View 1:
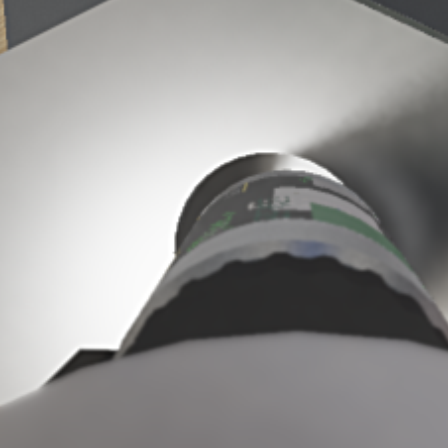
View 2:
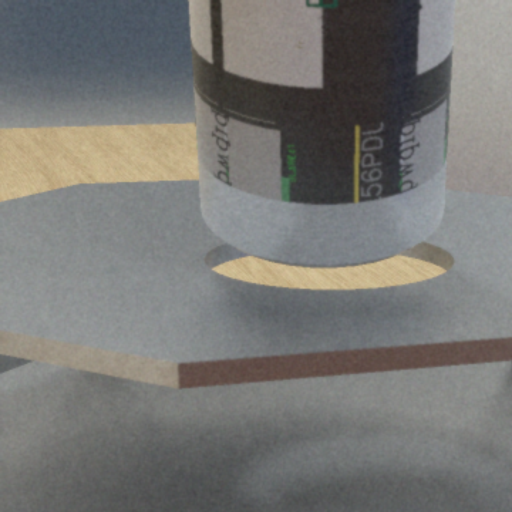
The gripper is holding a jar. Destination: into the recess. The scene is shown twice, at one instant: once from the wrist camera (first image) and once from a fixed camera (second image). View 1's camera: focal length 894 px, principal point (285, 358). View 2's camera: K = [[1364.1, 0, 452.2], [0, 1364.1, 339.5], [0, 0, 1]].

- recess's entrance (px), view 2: (330, 257)
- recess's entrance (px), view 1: (271, 261)
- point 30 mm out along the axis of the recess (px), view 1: (238, 284)
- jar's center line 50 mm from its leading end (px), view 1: (288, 321)
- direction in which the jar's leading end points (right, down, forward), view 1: [0.00, -0.29, 0.96]
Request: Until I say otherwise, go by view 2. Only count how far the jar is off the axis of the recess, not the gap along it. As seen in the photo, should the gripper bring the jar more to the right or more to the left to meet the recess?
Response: It should bring it more to the right.
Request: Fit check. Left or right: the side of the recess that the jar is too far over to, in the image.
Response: Left
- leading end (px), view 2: (323, 211)
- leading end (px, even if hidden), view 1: (287, 276)
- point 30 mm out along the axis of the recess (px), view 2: (330, 140)
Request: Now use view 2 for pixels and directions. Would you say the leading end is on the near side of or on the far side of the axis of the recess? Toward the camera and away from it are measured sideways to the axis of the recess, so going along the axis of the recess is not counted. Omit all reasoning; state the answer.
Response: near side
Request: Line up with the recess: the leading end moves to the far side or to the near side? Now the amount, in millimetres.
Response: far side, 9 mm
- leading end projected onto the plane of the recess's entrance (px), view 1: (301, 265)
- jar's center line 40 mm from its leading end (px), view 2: (323, 56)
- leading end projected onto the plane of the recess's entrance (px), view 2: (323, 266)
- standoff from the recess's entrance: 14 mm
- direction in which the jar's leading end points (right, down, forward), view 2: [-0.05, 0.83, 0.55]
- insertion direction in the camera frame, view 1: [0.28, -0.31, 0.91]
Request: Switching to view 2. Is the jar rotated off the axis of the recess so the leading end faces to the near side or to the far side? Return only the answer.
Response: far side
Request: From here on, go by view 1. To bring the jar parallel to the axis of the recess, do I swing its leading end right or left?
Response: right
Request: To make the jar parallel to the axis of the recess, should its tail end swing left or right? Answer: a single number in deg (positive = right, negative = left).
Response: -16
